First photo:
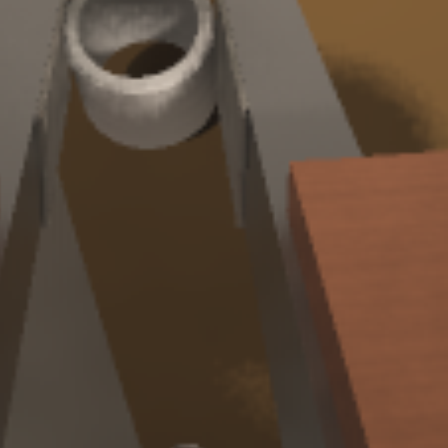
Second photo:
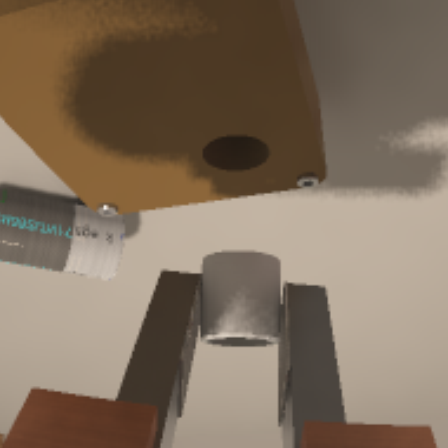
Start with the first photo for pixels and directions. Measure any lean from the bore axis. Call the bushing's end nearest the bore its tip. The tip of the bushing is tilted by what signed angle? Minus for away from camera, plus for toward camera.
+6°
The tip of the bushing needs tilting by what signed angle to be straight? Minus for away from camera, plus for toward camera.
-6°
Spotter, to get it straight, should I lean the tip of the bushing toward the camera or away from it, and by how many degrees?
Away from the camera, 6°
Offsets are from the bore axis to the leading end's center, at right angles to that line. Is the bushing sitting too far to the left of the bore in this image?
Yes
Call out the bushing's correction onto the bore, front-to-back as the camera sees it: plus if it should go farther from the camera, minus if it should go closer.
+9.2 mm
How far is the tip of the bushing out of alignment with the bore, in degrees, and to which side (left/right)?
4 degrees, left
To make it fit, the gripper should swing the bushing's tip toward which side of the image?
Right
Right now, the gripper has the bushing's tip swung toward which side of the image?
Left
